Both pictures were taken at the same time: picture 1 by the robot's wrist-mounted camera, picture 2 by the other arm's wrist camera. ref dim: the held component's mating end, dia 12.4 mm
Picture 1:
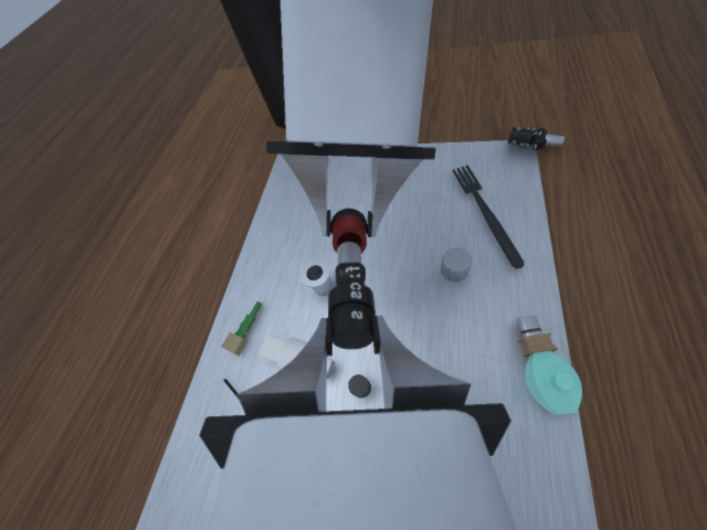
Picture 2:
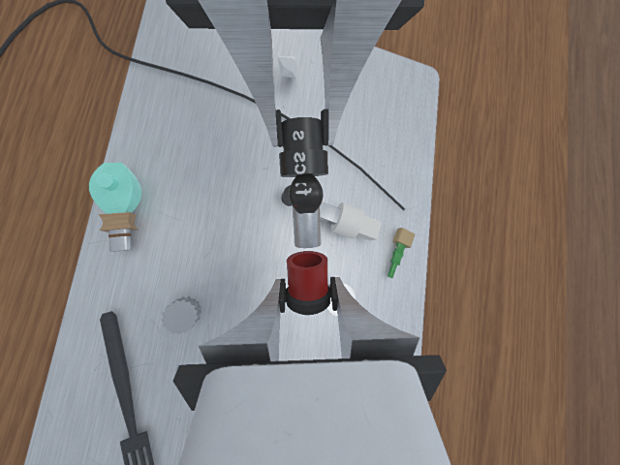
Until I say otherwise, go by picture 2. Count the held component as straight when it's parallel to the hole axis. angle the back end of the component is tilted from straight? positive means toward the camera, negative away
-13°
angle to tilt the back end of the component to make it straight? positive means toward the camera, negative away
+13°
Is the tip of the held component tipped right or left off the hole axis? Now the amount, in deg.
right, 1°
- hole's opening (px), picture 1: (349, 243)
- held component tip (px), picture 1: (348, 250)
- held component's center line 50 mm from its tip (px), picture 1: (352, 332)
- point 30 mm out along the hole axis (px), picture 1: (351, 274)
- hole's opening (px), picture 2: (307, 259)
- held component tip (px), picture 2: (307, 245)
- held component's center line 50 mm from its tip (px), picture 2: (302, 131)
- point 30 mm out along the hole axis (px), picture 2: (305, 197)
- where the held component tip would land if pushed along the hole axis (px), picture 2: (308, 259)
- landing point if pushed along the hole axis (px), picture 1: (348, 243)
